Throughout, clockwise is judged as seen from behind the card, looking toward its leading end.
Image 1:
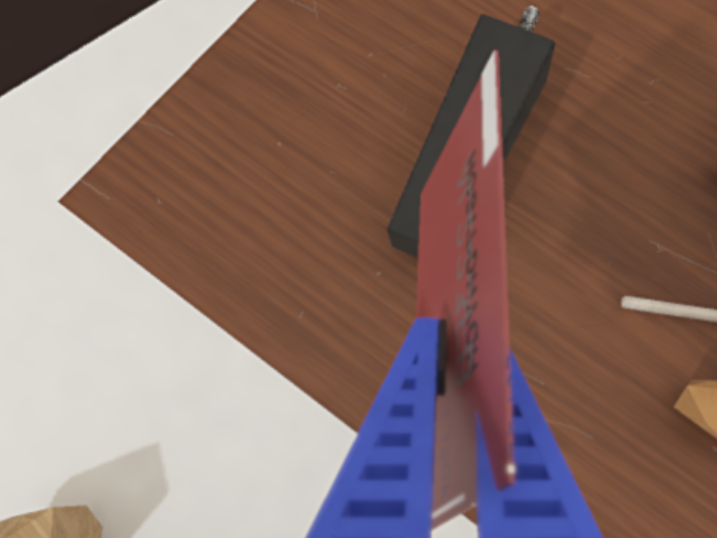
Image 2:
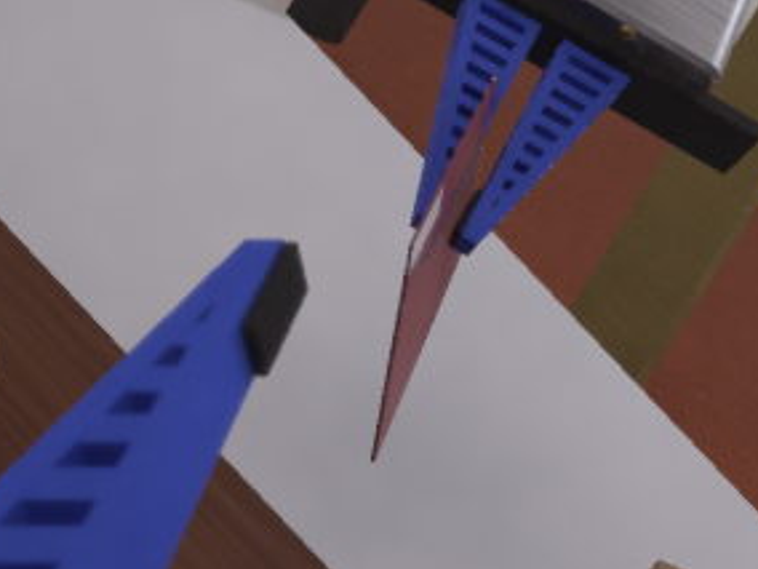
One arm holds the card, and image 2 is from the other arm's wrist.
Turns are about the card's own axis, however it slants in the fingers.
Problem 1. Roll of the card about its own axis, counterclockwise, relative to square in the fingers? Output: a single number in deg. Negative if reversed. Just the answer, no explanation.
-18

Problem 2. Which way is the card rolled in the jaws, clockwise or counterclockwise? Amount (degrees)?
18° clockwise
